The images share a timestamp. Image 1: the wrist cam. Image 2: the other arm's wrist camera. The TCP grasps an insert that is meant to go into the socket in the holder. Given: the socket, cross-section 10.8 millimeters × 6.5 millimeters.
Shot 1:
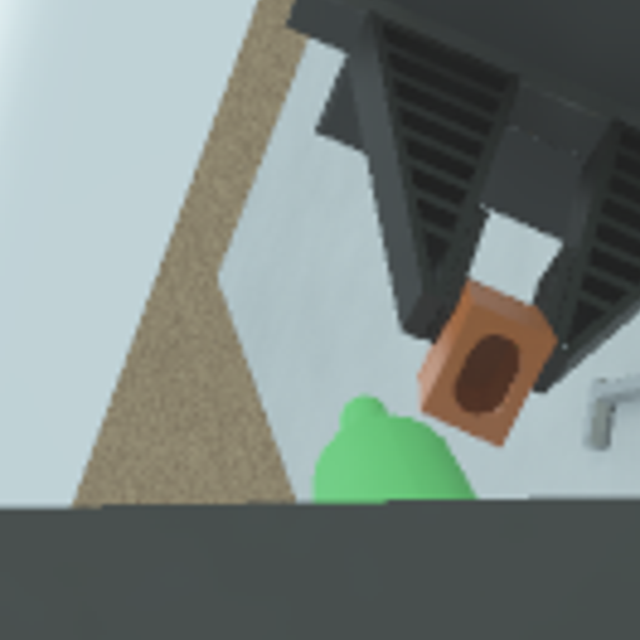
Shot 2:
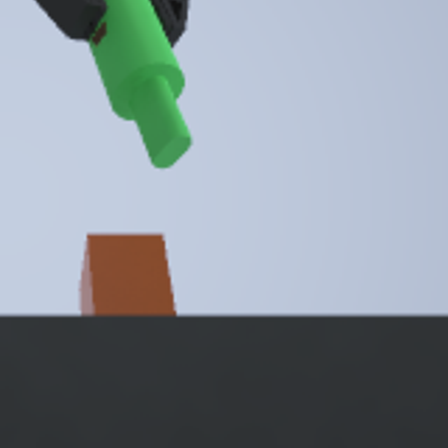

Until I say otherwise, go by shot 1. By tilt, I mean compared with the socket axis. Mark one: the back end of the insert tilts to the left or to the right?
right
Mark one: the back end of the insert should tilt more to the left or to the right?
left
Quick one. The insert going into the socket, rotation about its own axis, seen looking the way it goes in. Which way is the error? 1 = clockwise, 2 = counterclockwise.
2
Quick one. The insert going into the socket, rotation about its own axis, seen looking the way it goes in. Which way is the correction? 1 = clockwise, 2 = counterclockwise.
1
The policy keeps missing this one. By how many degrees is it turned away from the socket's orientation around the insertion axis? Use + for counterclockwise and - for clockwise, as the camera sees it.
26.8°
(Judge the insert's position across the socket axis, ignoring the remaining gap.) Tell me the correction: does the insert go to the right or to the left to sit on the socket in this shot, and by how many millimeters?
To the right, 14.8 millimeters
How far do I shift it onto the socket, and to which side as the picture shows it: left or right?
14.8 mm to the right
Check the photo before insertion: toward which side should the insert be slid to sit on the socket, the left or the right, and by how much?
The right, 14.8 mm
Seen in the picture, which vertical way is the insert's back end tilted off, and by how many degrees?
Down, 3.9°
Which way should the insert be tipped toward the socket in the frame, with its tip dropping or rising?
dropping
